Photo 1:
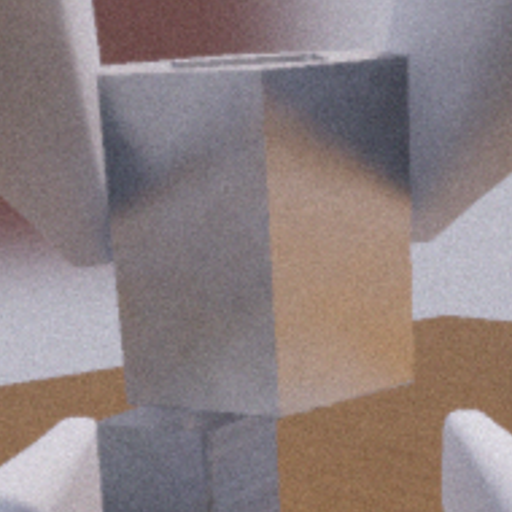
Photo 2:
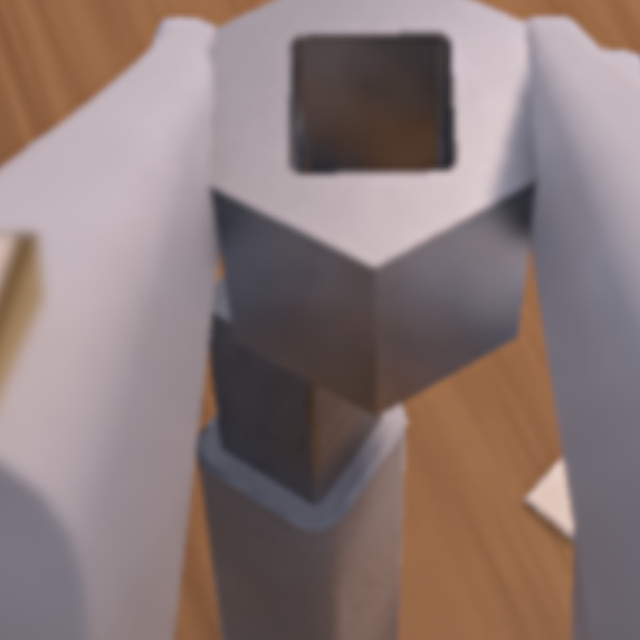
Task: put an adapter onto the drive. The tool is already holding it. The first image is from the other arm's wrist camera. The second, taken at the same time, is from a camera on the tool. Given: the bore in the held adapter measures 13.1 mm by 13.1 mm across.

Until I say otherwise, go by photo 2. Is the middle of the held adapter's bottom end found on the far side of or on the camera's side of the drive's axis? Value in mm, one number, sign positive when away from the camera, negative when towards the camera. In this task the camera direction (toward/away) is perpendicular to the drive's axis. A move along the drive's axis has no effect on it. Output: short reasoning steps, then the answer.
Photo 2: bottom at (374, 267), drive at (294, 287)
Photo 1: bottom at (264, 371), drive at (186, 413)
Let g be the gap along the axis, d the offset away from photo 2's camera, and s the offset to the right in photo 2
s ≈ 7.4 mm
In photo 2 it looks 1.4 mm out along the axis: 0.56 g + 0.83 d - 0.03 s = 1.4
In photo 1 it looks 3.5 mm out along the axis: 0.98 g + 0.2 d = 3.5
Solving: g = 3.7 mm, d = -0.5 mm
Answer: -0.5
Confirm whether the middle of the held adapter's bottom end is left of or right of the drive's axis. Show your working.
Bottom at (374, 267), drive at (294, 287)
Gap along the axis ≈ 3.6 mm
Pushed straight on, it lands at (374, 290)
Its miss has a component of 79.8 px right
Scale that way ≈ 10.76 px/mm
Offset = 79.8 / 10.76 = 7.4 mm
Answer: right
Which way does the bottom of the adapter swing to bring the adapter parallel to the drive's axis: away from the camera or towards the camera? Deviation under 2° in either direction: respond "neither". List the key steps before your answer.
Bottom at (374, 267)
20 mm back along its center line: (372, 153)
If it were straight, that would be at (376, 130)
The difference has a component of 22.0 px towards the camera
At about 9.56 px/mm, that's 22.0 / 9.56 = 2.3 mm
Its top leans asin(2.3 / 20) = 7° that way, so its bottom points away from the camera
Answer: towards
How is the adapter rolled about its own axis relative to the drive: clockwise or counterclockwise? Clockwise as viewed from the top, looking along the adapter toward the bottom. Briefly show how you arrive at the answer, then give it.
Across its bottom, its midline runs from (236, 270) to (512, 265)
Matched to the drive, that would run from (261, 201) to (493, 337)
So it's rolled about 34° counterclockwise
Answer: counterclockwise
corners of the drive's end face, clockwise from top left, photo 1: (90, 423), (167, 397), (278, 404), (208, 432)
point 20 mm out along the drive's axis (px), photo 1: (173, 197)
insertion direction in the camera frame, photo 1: [0.05, 0.98, 0.20]
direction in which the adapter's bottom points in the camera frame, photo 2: [0.01, 0.58, 0.81]
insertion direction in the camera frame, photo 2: [0.00, 0.67, 0.74]
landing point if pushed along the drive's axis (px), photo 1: (266, 409)
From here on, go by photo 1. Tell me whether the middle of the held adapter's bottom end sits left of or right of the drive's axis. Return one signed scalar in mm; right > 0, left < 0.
7.4
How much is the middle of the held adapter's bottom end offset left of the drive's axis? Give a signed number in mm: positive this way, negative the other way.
-7.4
